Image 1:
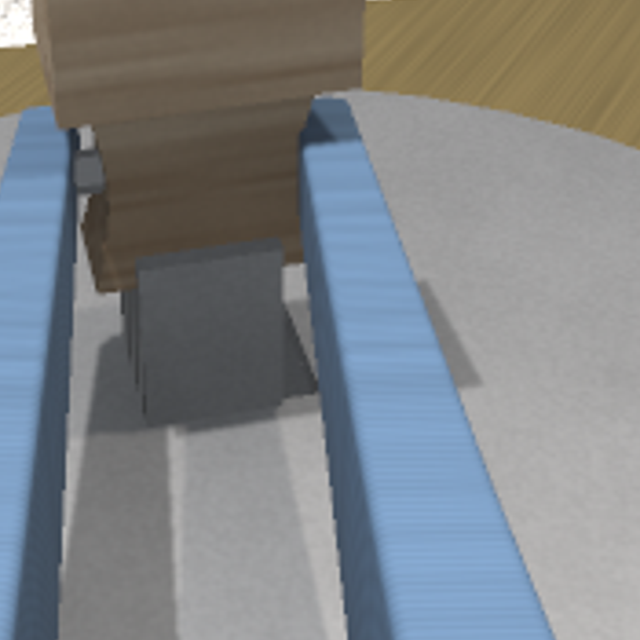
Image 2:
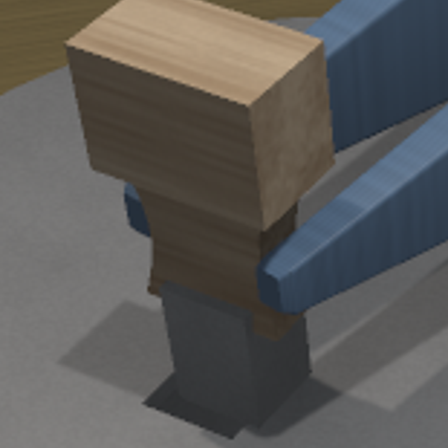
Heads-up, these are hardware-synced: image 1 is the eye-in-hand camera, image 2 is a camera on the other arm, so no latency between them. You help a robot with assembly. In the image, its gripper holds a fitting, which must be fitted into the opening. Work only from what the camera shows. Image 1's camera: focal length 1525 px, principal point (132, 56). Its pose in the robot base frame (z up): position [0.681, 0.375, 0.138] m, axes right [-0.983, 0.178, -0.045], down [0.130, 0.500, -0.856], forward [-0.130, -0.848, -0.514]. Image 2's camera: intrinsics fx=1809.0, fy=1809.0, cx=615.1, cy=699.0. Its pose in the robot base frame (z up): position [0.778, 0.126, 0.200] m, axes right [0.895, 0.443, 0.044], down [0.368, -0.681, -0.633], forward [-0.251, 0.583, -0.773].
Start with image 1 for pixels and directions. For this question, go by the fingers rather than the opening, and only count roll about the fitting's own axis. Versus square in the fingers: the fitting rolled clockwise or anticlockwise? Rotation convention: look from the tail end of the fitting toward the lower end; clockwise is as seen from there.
anticlockwise

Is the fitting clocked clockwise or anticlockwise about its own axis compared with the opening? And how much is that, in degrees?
0°

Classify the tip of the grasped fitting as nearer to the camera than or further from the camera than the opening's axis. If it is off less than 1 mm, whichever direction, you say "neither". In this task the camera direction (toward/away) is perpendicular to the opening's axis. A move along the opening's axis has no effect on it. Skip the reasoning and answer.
nearer

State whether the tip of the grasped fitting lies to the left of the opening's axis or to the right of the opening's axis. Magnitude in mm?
left, 2.6 mm

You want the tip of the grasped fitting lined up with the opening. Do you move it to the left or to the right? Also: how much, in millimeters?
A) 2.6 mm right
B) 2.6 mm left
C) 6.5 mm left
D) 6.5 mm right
A
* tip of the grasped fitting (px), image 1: (200, 372)
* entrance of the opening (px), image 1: (228, 353)
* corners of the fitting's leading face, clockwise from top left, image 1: (126, 340), (247, 321), (278, 406), (150, 427)
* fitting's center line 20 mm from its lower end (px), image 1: (195, 197)
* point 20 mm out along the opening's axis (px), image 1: (225, 179)
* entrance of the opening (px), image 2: (217, 390)
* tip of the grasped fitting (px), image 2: (246, 387)
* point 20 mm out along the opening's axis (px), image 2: (196, 265)
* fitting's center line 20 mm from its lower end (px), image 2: (228, 262)
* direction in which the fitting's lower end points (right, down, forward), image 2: [-0.04, 0.63, 0.77]
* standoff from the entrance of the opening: 0.1 mm
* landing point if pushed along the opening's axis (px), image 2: (246, 388)
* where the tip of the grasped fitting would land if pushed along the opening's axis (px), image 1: (200, 373)
